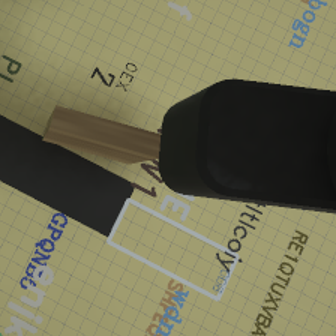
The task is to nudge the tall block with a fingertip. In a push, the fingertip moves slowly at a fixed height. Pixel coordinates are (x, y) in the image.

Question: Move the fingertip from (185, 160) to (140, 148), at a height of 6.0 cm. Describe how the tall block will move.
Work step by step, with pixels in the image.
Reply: In the image, it goes mostly left.
The center of mass is at (96, 138). Projected to the push's height, it's at (101, 135).
The push's line passes through the center of mass.
Pushing left, through the center of mass, slides it with almost no turn.
Answer: It slides along with almost no turn.
